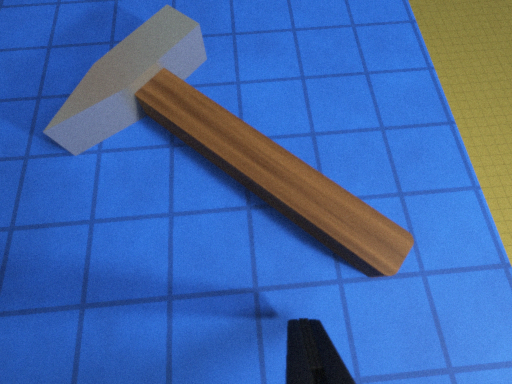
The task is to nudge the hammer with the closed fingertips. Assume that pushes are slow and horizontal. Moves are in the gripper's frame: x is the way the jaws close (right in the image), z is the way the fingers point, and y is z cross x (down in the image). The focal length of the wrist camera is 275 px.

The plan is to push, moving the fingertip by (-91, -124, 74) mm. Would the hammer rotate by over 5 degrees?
Yes.
